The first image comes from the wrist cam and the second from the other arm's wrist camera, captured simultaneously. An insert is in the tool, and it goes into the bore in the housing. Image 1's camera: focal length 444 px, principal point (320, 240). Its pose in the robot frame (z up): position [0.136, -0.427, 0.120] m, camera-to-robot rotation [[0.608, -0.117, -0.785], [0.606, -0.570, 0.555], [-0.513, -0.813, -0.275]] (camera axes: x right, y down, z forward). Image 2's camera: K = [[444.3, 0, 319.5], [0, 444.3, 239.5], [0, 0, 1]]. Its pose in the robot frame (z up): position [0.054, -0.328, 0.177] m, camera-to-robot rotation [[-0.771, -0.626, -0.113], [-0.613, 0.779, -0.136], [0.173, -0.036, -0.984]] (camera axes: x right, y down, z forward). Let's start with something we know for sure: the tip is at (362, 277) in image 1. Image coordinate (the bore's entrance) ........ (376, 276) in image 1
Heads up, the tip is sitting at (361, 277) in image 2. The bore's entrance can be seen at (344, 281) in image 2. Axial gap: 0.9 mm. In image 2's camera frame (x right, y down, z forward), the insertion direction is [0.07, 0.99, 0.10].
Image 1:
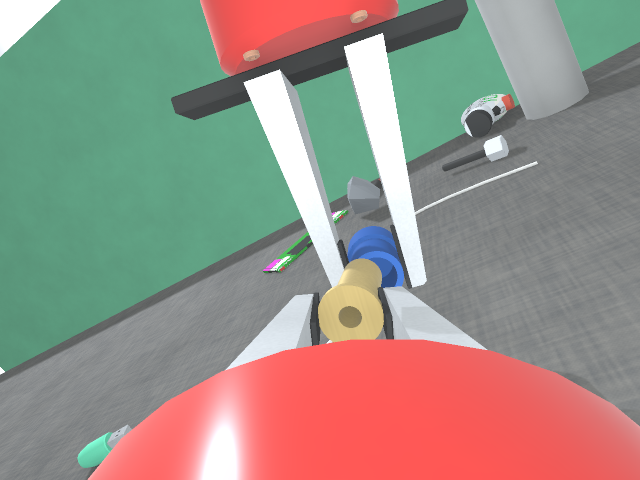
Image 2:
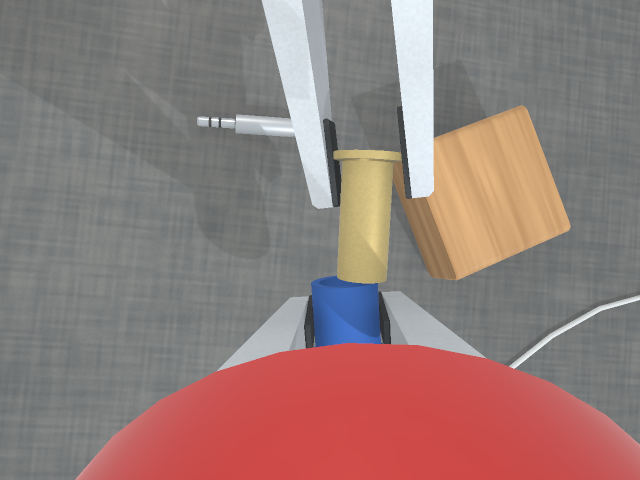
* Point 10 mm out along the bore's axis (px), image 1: (378, 286)
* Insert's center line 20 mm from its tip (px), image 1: (355, 299)
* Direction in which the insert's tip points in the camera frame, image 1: [0.19, -0.24, 0.95]
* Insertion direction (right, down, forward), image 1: [0.08, -0.23, 0.97]
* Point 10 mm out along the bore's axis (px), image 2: (341, 244)
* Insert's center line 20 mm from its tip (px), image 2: (365, 203)
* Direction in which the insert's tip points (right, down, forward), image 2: [-0.04, 0.99, 0.12]
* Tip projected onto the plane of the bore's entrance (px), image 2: (361, 281)
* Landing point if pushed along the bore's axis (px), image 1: (362, 276)

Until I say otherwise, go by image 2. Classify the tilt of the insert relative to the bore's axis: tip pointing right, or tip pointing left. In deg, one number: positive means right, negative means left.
-6

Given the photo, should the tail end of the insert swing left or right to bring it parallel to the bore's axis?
Left

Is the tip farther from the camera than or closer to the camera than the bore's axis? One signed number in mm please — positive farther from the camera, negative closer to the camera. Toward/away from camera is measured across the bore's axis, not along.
-1.4

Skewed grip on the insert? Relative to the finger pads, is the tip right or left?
Left

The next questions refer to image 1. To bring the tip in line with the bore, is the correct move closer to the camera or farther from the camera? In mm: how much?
0.5 mm farther
